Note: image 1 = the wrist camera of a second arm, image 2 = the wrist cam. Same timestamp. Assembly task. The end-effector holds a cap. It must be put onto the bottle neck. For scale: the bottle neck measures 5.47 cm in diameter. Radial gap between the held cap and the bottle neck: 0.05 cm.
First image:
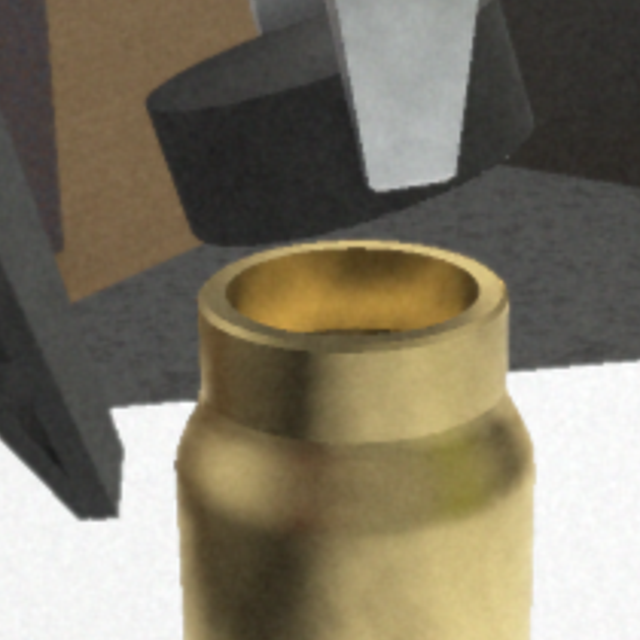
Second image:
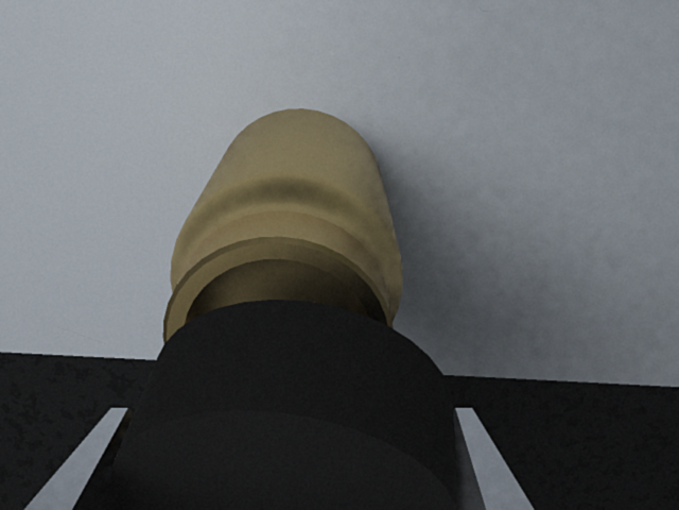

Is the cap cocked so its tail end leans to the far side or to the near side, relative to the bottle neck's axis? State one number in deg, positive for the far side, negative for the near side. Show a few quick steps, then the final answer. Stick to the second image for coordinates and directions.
Leading end at (301, 405)
20 mm back along its center line: (285, 498)
If it were straight, that would be at (296, 478)
The difference has a component of 24.4 px to the far side
At about 4.29 px/mm, that's 24.4 / 4.29 = 5.7 mm
Its tail end leans asin(5.7 / 20) = 17° that way, so its leading end points to the near side
Answer: 17
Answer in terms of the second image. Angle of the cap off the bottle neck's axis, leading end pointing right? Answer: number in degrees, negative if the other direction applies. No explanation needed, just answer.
4
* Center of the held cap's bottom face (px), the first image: (362, 174)
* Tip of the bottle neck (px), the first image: (353, 288)
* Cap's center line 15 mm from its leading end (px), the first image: (334, 90)
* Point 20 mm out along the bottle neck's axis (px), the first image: (351, 179)
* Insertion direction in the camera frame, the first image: [0.00, 0.94, 0.35]
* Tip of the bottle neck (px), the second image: (278, 345)
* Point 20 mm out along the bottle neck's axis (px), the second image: (271, 397)
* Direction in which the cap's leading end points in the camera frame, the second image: [0.10, -0.65, 0.76]
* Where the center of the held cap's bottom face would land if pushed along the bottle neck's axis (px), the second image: (306, 344)
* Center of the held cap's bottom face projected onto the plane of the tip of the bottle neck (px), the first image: (363, 300)
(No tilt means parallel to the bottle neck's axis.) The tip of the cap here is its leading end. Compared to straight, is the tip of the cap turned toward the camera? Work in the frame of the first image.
Yes
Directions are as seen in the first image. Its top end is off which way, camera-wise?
Away from the camera.
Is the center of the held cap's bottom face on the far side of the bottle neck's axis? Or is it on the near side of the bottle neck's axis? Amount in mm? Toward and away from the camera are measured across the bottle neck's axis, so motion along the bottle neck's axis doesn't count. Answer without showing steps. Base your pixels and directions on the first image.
6.2 mm to the near side
